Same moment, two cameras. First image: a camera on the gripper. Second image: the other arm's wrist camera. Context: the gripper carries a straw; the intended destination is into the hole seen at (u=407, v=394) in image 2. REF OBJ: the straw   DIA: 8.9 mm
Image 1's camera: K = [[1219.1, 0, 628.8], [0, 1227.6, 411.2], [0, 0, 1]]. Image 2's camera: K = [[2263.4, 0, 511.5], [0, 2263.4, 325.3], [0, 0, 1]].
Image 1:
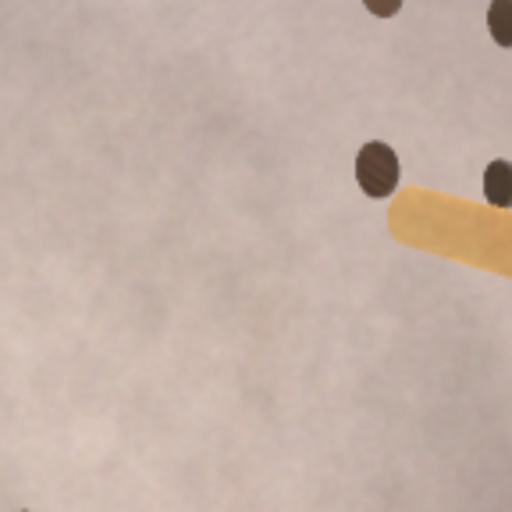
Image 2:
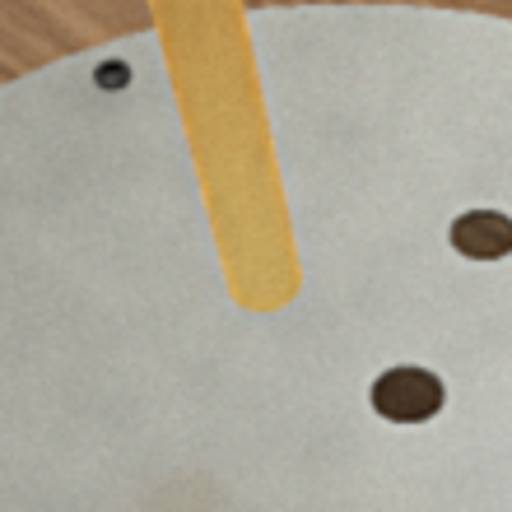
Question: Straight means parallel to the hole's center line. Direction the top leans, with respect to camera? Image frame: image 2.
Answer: Toward the camera.
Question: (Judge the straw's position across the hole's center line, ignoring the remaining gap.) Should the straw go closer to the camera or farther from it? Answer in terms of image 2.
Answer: Farther
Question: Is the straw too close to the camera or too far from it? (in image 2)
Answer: Too close
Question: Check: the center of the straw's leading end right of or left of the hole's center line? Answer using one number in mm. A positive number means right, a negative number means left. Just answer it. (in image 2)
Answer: -17
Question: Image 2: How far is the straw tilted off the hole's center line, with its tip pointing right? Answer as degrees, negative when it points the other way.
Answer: 4
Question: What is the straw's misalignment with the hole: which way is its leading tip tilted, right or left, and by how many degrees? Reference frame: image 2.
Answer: Right, 4 degrees
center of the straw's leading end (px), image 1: (410, 215)
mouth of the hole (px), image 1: (377, 170)
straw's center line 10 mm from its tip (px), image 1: (457, 229)
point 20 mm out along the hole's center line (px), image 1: (461, 167)
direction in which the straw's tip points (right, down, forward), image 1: [-0.76, -0.28, 0.59]
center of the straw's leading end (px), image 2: (264, 279)
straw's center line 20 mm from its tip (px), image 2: (240, 182)
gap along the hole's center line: 25 mm
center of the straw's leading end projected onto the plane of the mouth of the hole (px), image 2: (275, 412)
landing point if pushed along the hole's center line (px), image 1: (305, 215)
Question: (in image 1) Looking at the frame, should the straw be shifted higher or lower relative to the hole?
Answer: Higher
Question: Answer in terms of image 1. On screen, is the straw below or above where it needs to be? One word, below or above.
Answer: below
